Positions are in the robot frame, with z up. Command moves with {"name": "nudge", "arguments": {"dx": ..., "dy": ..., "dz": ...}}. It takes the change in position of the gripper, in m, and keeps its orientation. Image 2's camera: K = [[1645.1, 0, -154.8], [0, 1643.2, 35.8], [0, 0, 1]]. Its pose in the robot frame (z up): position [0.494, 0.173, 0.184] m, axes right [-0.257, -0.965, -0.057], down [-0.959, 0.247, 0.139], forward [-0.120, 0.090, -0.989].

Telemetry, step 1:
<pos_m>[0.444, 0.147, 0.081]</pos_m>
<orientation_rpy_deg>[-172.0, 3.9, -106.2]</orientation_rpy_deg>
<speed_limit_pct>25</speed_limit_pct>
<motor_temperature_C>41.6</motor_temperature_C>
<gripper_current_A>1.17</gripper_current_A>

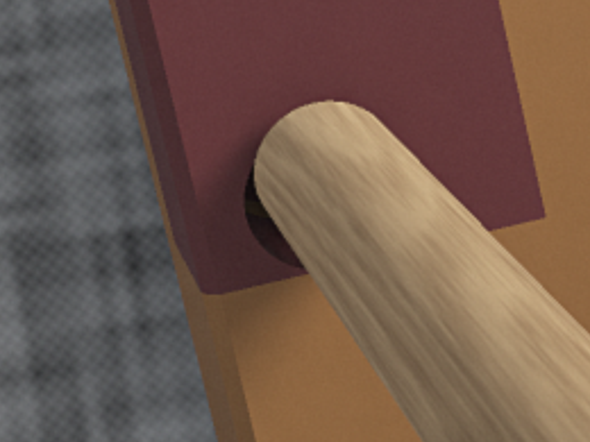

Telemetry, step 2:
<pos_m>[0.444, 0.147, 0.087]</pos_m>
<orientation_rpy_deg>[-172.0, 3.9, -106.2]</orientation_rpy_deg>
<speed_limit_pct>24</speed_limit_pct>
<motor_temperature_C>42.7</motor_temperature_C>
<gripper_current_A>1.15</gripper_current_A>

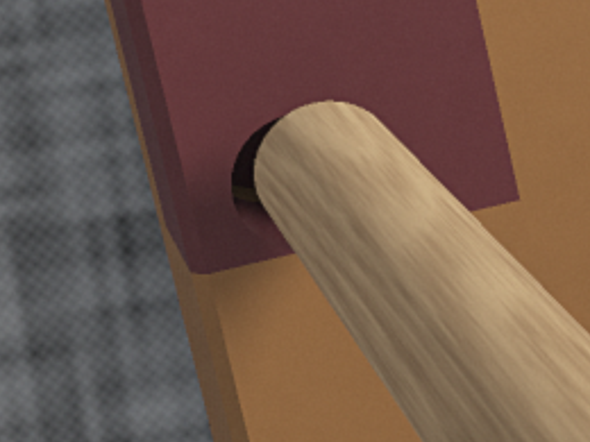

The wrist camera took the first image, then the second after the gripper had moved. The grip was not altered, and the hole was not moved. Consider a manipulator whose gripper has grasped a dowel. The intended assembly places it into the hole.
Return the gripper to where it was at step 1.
{"name": "nudge", "arguments": {"dx": 0.000, "dy": 0.000, "dz": -0.006}}
